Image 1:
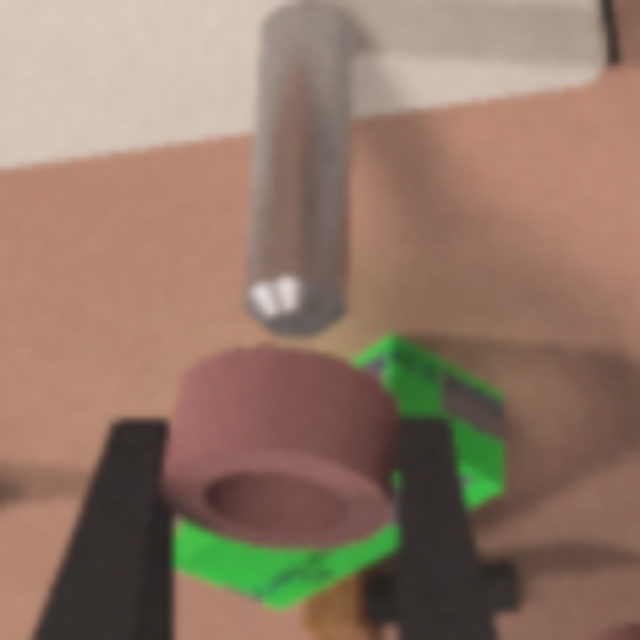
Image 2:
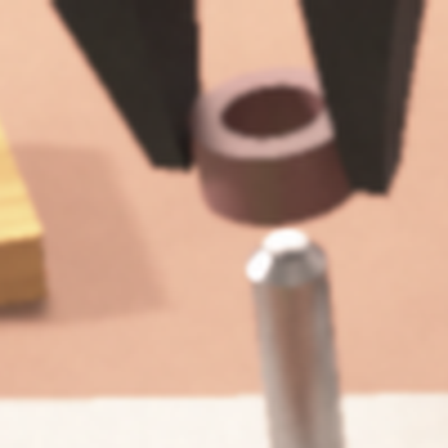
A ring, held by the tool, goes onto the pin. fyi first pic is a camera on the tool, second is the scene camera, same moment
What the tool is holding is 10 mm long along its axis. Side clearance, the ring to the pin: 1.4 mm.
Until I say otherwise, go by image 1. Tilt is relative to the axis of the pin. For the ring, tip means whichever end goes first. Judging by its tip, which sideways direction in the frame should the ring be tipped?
Left

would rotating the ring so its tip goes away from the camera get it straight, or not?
no

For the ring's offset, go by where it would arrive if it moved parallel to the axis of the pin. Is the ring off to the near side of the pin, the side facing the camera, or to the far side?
near

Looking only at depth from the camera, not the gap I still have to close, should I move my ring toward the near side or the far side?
Toward the far side.
